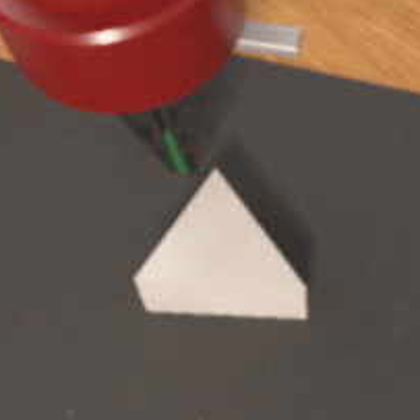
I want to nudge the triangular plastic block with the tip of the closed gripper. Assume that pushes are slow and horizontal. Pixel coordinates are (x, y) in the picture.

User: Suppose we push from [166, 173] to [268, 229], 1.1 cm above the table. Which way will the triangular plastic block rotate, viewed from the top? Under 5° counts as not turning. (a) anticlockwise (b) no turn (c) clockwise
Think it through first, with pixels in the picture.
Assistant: In the picture, it goes mostly right.
The center of mass is at [221, 259]. Projected to the push's height, it's at [222, 264].
The push's line passes above the center of mass.
Pushing right, above the center of mass, turns it clockwise.
Answer: c
